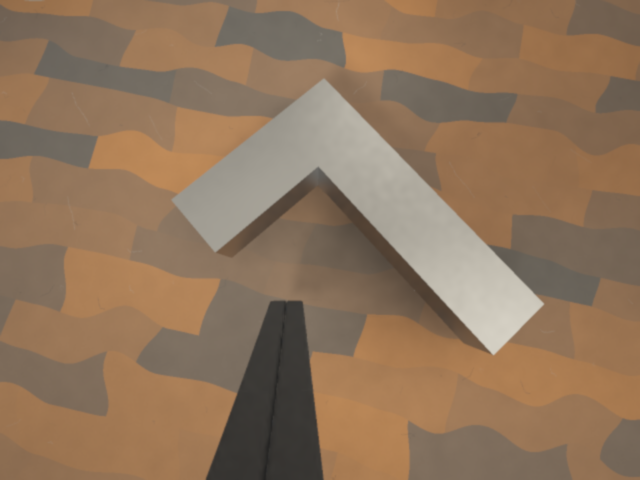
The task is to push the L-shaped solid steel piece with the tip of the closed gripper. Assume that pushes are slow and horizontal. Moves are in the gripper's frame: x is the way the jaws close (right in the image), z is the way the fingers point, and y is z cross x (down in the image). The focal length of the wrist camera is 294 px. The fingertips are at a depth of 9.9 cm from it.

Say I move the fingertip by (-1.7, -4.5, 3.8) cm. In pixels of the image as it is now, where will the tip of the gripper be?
(242, 147)

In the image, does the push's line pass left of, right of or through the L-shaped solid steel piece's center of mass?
Left of it

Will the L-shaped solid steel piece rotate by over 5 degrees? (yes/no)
yes

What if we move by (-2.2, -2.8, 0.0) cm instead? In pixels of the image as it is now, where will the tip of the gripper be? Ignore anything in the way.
(205, 242)

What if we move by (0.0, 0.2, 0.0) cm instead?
(287, 316)

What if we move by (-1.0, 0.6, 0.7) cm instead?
(263, 309)

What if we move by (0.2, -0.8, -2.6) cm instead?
(286, 364)
